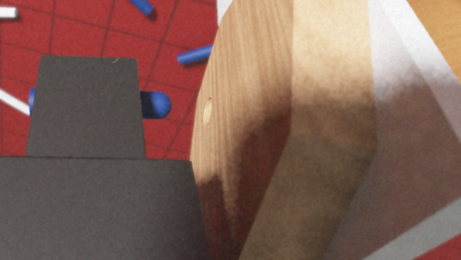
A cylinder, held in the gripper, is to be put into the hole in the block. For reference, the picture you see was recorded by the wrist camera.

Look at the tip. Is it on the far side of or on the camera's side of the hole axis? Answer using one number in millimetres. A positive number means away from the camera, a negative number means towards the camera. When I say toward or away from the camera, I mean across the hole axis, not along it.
-0.4
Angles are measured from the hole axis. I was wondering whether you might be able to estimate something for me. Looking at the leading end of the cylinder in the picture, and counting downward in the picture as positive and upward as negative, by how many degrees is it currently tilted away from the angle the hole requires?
-11°
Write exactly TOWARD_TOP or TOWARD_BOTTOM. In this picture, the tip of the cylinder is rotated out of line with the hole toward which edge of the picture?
TOWARD_TOP
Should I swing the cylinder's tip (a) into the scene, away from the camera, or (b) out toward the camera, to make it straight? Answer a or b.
b
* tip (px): (171, 105)
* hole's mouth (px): (207, 111)
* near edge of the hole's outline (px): (210, 112)
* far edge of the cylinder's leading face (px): (169, 105)
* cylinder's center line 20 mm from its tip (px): (89, 103)
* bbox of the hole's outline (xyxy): [203, 97, 211, 126]
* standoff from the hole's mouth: 8.9 mm
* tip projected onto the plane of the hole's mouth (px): (207, 113)
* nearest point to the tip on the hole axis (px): (171, 104)
